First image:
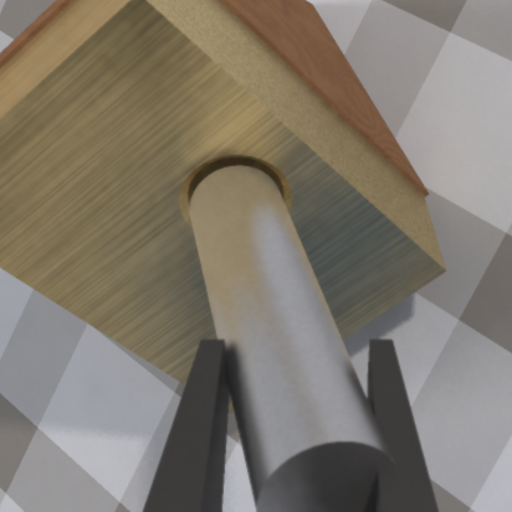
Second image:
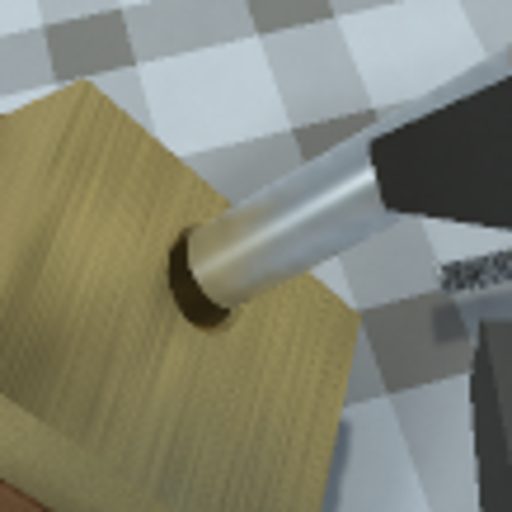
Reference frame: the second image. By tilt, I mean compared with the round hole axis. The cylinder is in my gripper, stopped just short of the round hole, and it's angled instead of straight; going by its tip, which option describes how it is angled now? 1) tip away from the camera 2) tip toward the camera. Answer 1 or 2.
2
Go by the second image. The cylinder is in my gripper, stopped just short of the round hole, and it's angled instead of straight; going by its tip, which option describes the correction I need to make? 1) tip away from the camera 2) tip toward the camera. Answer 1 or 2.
1
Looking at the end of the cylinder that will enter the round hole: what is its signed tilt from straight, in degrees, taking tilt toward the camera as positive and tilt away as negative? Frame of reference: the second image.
7°
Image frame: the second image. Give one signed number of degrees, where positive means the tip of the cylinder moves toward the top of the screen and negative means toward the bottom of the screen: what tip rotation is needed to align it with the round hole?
11
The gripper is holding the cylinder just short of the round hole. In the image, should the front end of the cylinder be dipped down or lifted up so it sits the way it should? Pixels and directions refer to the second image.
up
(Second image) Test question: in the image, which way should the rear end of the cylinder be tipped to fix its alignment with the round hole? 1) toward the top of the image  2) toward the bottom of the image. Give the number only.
2
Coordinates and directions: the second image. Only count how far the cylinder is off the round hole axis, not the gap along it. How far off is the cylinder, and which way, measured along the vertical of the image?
1.5 mm toward the top
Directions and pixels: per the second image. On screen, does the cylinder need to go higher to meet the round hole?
No
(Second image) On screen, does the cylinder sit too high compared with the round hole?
Yes
